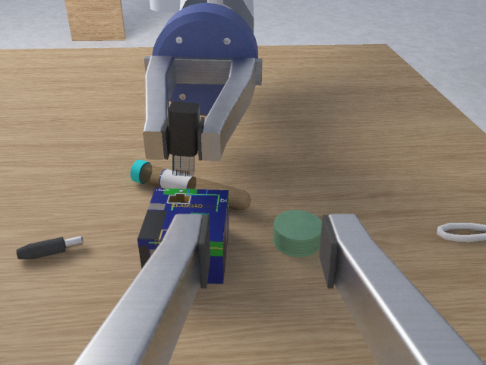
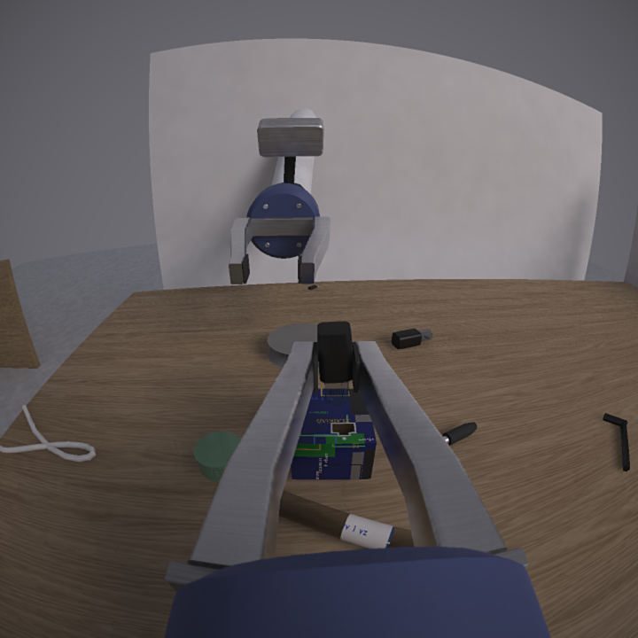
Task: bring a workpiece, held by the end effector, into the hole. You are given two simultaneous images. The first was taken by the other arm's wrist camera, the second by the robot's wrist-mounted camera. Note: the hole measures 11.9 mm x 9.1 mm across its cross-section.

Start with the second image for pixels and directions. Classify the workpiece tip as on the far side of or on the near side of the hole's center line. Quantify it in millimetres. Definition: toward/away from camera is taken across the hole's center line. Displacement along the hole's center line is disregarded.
far side, 0.9 mm
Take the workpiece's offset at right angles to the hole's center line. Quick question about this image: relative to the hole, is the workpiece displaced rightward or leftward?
It's displaced leftward.
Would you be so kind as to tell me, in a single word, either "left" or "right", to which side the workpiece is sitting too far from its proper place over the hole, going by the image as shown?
left
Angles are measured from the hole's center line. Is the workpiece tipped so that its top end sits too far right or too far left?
left
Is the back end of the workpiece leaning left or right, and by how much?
Left, 3.6°
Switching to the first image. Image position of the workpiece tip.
(183, 173)
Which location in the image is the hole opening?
(179, 199)
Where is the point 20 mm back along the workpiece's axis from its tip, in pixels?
(183, 142)
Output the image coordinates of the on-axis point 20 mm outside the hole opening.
(176, 170)
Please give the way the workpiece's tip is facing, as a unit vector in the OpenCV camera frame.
[-0.07, 0.83, 0.55]
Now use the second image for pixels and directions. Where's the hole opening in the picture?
(343, 428)
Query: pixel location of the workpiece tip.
(337, 399)
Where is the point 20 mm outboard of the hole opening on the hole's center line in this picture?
(345, 399)
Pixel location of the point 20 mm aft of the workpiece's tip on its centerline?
(335, 366)
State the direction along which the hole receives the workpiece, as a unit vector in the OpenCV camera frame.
[0.00, 0.91, 0.41]
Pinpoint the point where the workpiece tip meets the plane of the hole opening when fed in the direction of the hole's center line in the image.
(336, 426)
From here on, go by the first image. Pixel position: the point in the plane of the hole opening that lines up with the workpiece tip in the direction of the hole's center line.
(185, 200)
